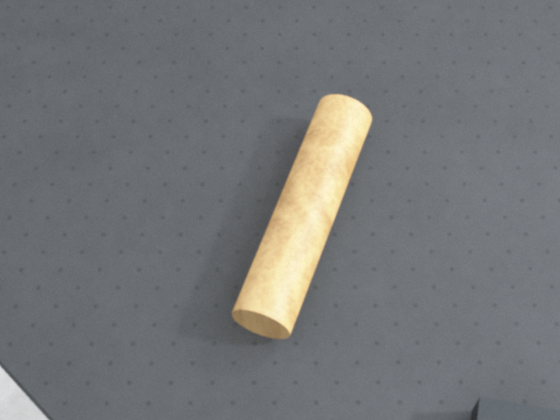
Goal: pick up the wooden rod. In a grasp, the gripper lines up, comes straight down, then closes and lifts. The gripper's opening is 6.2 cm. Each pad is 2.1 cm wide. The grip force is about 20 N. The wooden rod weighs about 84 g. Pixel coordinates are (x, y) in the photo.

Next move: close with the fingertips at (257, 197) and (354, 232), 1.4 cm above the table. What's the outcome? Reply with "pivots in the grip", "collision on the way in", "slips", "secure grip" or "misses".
secure grip
